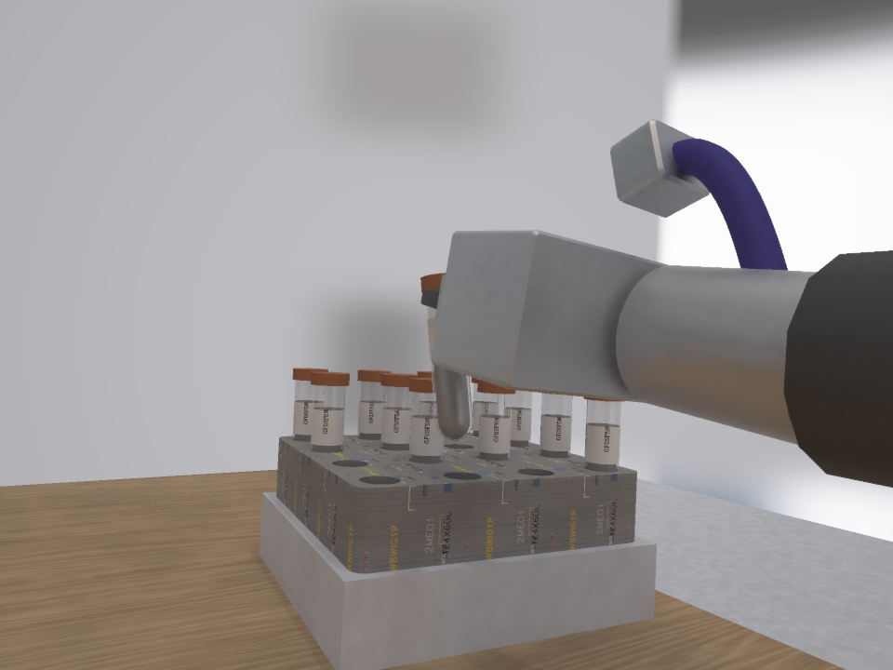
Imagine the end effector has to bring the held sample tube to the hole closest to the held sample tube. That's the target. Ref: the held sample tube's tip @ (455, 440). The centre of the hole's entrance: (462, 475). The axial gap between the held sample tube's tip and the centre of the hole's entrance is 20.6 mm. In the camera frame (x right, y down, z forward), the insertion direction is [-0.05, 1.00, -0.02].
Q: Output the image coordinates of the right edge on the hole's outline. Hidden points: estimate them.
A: (482, 476)
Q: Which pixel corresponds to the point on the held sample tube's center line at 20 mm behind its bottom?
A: (452, 405)
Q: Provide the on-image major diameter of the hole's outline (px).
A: 39 px
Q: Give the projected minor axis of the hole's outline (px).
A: 7 px
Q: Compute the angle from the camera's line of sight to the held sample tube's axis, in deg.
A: 85 degrees
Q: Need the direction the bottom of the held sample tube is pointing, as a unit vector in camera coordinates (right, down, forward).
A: [0.08, 0.99, -0.08]
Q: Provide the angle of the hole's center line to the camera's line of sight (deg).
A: 79 degrees
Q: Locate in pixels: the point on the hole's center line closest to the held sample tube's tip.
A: (464, 440)
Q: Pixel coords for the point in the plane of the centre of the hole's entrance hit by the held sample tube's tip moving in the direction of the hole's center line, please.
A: (453, 476)
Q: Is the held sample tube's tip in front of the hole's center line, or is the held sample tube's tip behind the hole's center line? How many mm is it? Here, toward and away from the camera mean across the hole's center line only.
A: Hard to tell from this view: somewhere between 10.0 mm in front and 3.0 mm behind. I'd look again from closer, or from another side.
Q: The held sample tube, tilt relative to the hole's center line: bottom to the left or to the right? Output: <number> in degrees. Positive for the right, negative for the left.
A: 7
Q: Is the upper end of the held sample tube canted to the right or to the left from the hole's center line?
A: Left
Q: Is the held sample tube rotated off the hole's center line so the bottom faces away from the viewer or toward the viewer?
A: Toward
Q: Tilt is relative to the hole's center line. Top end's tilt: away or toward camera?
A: away
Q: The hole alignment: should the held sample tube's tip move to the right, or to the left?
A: Right
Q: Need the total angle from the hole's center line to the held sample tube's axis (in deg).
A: 8 degrees
